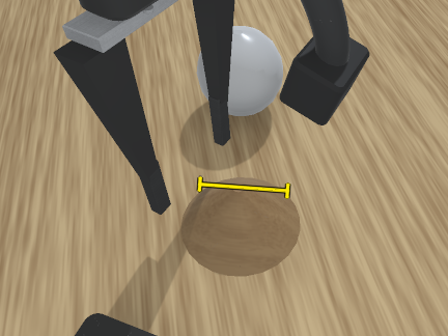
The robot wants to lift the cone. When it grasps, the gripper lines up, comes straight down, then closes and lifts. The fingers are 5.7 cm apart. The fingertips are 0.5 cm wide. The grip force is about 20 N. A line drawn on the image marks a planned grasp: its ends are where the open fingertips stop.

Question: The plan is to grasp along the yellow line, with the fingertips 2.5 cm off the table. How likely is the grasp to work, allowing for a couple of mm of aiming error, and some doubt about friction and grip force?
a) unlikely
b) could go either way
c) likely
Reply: a
